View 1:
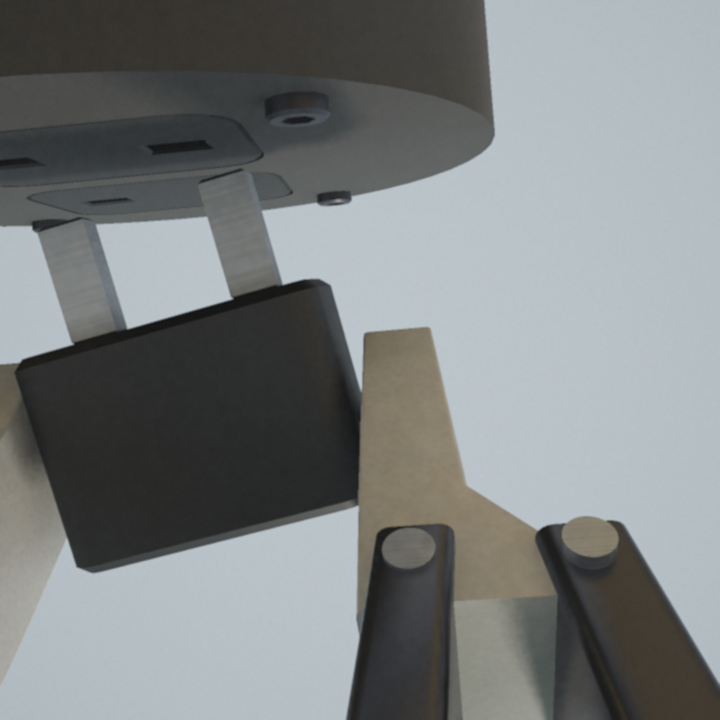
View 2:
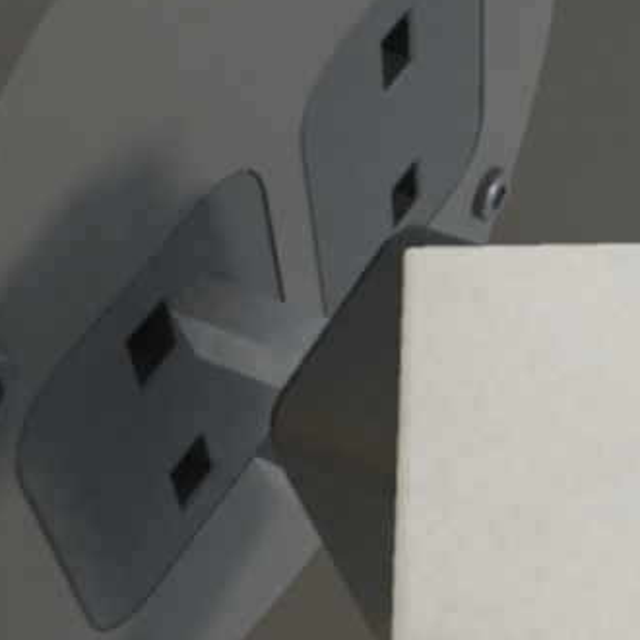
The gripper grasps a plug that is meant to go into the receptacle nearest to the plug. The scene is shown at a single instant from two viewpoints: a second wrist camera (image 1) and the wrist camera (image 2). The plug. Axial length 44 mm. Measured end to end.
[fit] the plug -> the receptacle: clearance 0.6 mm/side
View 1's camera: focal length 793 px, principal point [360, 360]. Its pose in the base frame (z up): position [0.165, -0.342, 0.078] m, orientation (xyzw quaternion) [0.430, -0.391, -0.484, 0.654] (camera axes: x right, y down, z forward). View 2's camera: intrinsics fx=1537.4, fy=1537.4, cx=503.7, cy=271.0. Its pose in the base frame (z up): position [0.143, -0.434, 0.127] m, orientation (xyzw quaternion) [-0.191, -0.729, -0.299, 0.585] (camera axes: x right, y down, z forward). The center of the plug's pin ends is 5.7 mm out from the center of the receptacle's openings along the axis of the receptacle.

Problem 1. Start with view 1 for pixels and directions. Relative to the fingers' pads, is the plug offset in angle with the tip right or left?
left
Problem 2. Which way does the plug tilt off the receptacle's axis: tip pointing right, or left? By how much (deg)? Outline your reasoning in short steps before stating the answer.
Tip at [143, 199]
30 mm back along its center line: [209, 420]
If it were straight, that would be at [169, 427]
The difference has a component of 40.6 px right
At about 7.72 px/mm, that's 40.6 / 7.72 = 5.3 mm
Its tail end leans asin(5.3 / 30) = 10° that way, so its tip points left
Final answer: 10° left
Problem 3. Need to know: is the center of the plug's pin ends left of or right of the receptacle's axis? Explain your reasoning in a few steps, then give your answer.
Tip at [143, 199], receptacle at [91, 156]
Gap along the axis ≈ 5.7 mm
Pushed straight in, it lands at [138, 155]
Its miss has a component of 47.7 px right
Scale that way ≈ 8.14 px/mm
Offset = 47.7 / 8.14 = 5.9 mm
Final answer: right
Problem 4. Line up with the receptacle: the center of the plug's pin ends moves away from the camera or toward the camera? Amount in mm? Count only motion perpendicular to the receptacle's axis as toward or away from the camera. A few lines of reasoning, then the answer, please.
View 1: tip at [143, 199], receptacle at [91, 156]
View 2: tip at [235, 388], receptacle at [176, 411]
Let g be the gap along the axis, d the offset away from view 1's camera, and s the offset to the right in view 1
s ≈ 5.9 mm
In view 1 it looks 5.7 mm out along the axis: 0.98 g + 0.2 d - 0.01 s = 5.7
In view 2 it looks -4.0 mm across the axis (down is positive): -0.77 d - 0.63 s = -4.0
Solving: g = 5.8 mm, d = 0.4 mm
Final answer: 0.4 mm toward
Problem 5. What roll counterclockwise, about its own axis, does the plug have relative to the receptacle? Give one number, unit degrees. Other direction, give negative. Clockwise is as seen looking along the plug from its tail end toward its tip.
3
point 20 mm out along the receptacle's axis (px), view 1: [109, 313]
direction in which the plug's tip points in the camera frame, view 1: [-0.27, -0.96, -0.08]
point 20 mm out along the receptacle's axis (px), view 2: [366, 511]
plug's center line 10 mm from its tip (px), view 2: [331, 426]
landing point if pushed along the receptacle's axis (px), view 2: [181, 360]
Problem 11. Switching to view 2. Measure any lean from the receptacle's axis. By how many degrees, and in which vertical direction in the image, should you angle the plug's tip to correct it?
5° up
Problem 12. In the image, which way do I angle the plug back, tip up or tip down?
Tip up
